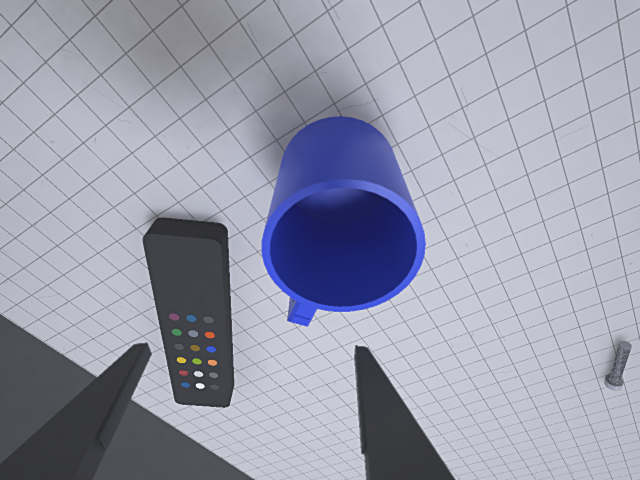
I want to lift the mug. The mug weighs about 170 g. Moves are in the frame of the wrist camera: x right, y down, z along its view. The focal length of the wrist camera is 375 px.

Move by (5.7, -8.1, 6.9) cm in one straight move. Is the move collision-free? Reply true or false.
false
